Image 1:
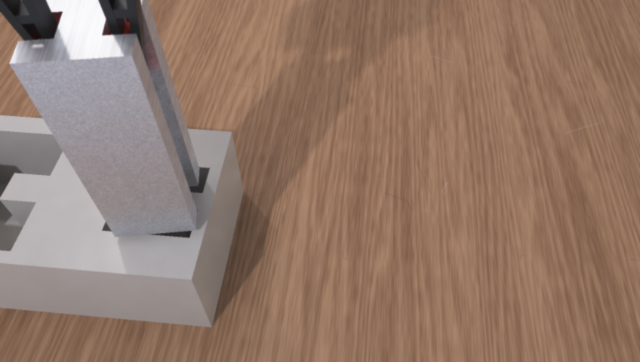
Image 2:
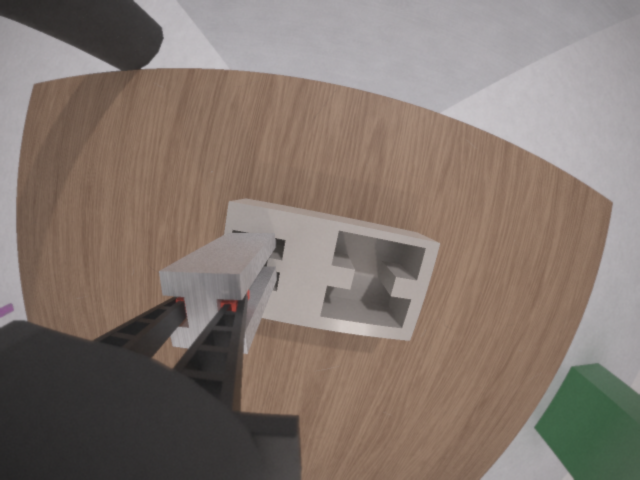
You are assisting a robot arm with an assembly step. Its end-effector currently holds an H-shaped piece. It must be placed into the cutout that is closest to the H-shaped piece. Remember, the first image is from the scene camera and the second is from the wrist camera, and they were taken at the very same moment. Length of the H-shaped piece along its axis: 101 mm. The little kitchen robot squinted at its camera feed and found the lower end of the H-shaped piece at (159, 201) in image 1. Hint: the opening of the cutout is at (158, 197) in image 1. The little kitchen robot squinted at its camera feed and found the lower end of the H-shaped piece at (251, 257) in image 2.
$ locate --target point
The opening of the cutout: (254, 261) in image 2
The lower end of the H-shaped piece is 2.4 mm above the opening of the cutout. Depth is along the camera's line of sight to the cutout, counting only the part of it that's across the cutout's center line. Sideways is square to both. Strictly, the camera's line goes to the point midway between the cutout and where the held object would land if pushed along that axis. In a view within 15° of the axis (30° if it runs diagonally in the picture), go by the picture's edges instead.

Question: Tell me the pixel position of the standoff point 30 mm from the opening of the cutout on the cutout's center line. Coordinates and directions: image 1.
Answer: (141, 158)
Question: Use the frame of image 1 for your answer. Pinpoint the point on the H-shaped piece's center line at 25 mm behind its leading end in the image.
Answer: (145, 168)
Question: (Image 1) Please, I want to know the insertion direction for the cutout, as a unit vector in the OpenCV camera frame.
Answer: [0.00, 0.61, 0.79]
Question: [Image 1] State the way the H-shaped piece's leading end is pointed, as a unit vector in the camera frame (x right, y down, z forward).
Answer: [0.00, 0.61, 0.79]
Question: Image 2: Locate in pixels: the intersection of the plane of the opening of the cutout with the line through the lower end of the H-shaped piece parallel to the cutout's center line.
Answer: (252, 256)
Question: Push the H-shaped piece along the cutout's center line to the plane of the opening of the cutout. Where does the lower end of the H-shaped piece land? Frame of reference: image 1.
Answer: (160, 204)
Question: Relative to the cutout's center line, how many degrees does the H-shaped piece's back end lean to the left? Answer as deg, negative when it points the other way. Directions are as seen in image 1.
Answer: 0
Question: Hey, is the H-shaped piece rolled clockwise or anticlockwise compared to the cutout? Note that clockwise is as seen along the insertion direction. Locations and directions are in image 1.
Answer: anticlockwise
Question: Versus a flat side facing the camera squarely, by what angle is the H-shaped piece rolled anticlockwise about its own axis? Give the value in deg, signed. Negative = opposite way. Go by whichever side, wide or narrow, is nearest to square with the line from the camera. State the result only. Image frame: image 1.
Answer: -23
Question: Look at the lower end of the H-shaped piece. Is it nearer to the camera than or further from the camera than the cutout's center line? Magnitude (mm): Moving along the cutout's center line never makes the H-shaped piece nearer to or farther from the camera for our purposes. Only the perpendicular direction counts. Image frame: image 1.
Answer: 4.1 mm nearer
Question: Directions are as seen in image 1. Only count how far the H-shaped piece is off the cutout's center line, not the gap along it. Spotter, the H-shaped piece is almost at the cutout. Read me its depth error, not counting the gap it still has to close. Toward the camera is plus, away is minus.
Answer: +4.1 mm
